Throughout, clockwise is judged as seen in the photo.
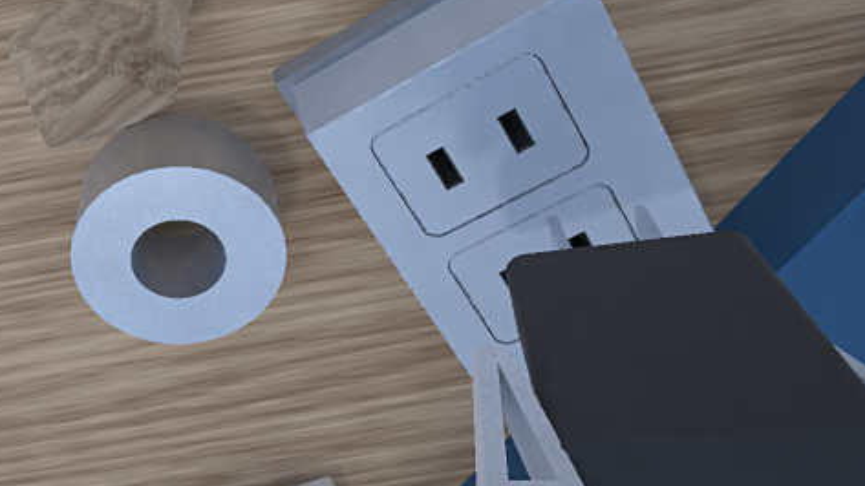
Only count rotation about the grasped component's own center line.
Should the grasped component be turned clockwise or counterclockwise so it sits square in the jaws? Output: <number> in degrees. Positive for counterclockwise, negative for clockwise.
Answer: -16
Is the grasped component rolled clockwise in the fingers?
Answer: no
